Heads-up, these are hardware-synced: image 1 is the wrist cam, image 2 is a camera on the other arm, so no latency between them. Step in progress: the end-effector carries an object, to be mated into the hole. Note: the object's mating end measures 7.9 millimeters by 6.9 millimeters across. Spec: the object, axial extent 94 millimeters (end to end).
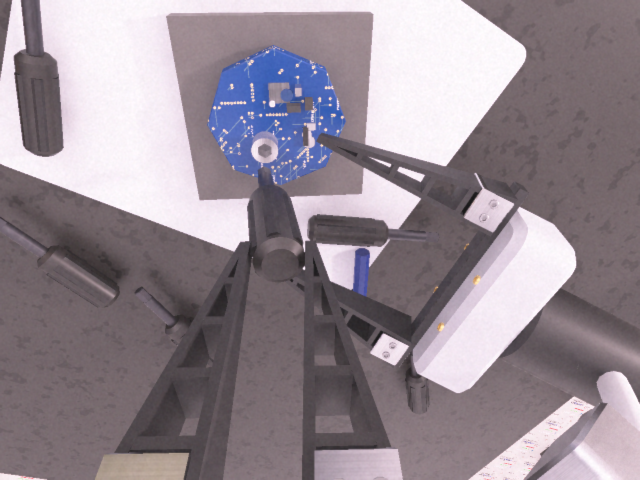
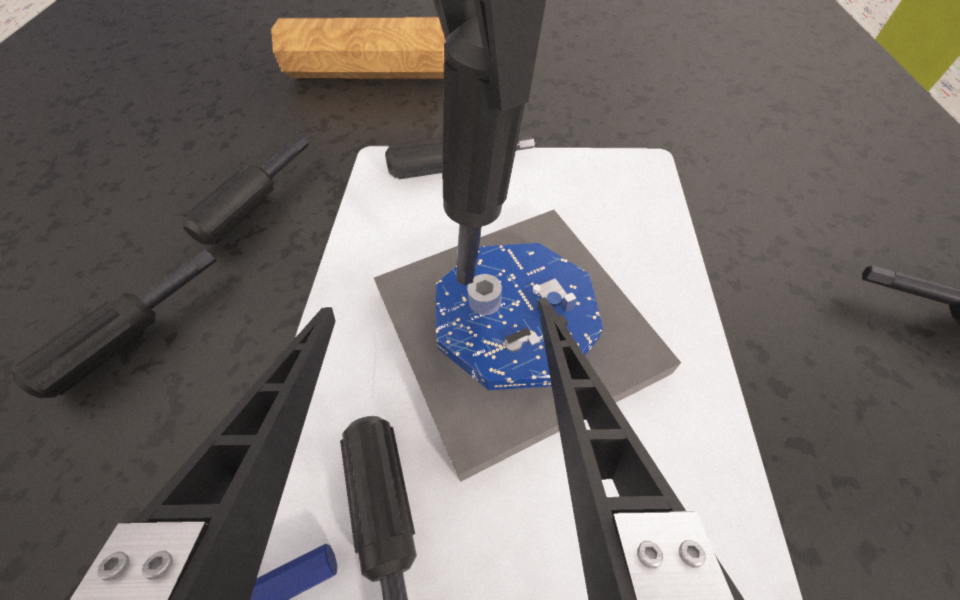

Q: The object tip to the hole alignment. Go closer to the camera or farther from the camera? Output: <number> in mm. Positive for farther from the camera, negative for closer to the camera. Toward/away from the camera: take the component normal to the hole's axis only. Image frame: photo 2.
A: 2
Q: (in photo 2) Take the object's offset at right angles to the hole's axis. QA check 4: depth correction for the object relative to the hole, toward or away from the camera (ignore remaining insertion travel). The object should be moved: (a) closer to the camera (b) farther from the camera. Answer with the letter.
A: b
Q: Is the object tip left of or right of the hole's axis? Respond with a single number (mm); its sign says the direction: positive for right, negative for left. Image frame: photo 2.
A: -8
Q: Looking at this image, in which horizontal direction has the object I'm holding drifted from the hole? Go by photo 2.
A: To the left.
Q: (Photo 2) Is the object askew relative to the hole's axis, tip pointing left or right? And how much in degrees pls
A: 7° left
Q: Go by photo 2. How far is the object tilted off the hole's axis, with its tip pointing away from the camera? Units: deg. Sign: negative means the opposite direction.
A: 3
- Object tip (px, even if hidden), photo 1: [264, 172]
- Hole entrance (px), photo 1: [264, 150]
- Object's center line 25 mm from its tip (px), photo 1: [267, 190]
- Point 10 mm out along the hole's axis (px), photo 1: [264, 158]
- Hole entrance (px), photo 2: [484, 287]
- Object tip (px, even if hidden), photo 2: [465, 278]
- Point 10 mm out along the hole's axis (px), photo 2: [483, 273]
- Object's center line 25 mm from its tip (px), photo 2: [469, 238]
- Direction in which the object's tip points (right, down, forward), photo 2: [-0.09, 0.52, 0.85]
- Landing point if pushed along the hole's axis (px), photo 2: [466, 293]
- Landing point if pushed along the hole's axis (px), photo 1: [264, 164]
